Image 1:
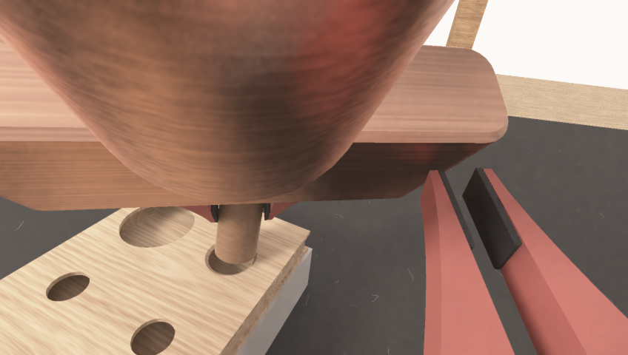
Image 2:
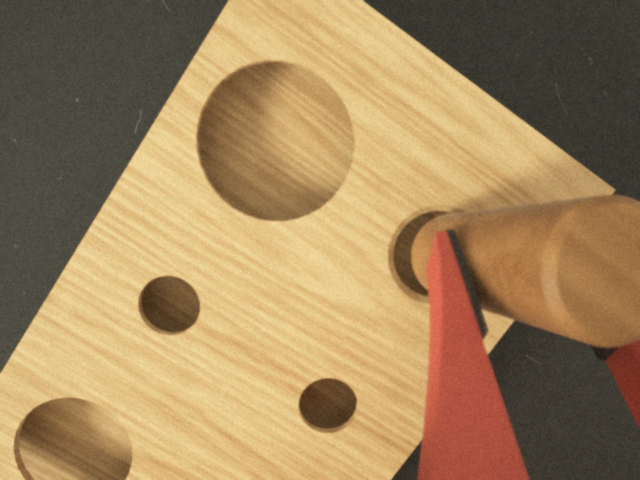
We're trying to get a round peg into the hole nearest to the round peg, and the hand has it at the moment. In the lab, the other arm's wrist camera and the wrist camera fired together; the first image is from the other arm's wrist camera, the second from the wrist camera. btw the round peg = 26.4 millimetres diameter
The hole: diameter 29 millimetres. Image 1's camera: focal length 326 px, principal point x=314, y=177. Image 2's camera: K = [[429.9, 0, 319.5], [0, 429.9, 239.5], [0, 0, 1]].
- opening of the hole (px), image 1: x=231, y=256
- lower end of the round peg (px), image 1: x=235, y=252
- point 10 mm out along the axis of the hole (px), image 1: x=230, y=244
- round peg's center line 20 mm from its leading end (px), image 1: x=238, y=226
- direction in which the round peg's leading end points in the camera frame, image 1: [-0.20, 0.90, 0.38]
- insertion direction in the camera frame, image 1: [-0.10, 0.84, 0.53]
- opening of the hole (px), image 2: x=438, y=255
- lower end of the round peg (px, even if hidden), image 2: x=449, y=255
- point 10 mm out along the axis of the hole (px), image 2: x=447, y=261
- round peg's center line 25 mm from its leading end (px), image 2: x=490, y=259
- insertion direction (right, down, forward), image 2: [-0.01, -0.15, 0.99]
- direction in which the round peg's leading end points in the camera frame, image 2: [-0.14, 0.00, 0.99]
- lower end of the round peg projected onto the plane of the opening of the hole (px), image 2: x=446, y=254
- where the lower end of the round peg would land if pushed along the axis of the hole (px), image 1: x=235, y=255
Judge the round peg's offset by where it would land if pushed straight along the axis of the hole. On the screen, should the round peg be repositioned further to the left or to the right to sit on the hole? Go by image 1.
It should be repositioned further to the left.
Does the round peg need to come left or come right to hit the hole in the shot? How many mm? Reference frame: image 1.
Left, 2.7 mm
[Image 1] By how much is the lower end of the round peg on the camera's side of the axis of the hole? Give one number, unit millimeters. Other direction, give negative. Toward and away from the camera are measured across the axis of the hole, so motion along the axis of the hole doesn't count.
-0.2
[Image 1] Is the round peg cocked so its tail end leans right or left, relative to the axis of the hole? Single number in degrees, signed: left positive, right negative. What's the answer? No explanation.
-8
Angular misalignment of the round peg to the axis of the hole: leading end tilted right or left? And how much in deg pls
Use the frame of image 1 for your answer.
8° left
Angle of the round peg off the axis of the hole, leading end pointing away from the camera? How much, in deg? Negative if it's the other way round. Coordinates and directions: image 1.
-8
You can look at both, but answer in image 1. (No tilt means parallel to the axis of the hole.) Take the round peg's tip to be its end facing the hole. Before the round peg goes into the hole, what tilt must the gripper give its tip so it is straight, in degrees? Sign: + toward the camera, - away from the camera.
-8°
